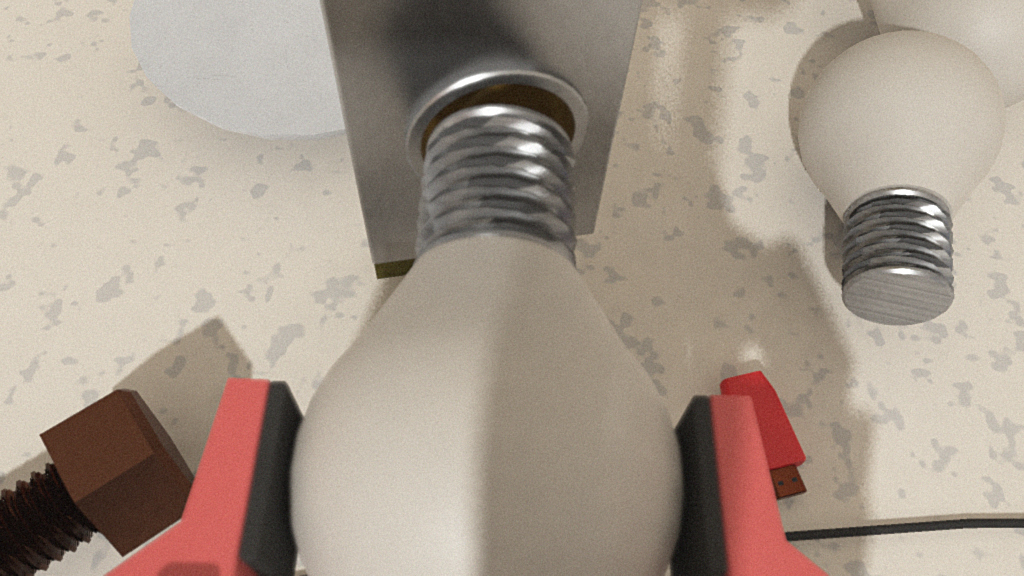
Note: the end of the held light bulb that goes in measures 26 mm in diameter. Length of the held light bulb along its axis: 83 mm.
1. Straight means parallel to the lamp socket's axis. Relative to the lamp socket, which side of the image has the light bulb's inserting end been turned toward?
Right
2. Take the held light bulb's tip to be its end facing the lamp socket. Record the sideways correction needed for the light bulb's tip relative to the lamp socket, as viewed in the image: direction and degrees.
Left, 12°
